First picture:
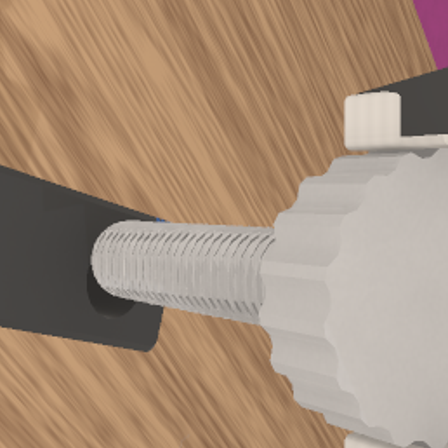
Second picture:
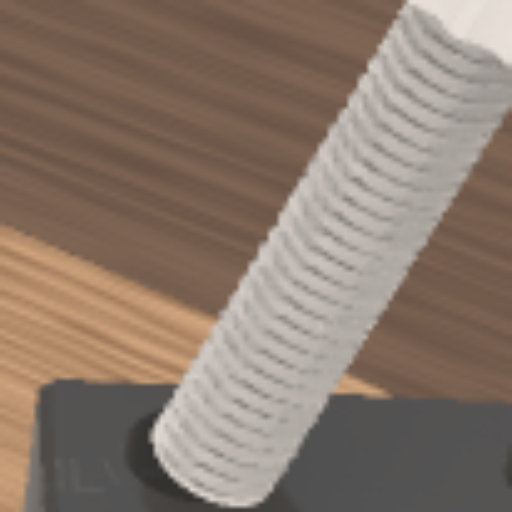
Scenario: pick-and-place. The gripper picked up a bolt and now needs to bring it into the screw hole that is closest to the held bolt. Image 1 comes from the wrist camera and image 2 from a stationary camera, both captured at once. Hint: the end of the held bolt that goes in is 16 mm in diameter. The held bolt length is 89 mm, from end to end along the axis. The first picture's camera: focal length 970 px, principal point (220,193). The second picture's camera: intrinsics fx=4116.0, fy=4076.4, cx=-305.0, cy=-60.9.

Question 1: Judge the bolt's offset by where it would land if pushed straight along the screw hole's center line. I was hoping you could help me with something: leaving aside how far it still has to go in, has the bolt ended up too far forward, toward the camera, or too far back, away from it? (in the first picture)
forward
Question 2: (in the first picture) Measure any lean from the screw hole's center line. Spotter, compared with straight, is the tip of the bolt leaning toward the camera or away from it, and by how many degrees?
Away from the camera, 18.4°
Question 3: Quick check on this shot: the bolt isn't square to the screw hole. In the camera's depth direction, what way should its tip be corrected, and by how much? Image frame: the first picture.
Toward the camera, 18.4°
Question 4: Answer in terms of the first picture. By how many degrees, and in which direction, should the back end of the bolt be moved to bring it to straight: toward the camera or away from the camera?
18.4°, away from the camera
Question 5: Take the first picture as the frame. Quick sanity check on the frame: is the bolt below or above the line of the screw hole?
Above
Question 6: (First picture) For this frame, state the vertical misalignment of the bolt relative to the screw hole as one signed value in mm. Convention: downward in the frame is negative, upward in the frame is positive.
+4.1 mm
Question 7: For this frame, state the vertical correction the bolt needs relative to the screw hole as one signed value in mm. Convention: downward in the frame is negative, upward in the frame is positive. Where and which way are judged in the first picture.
-4.1 mm
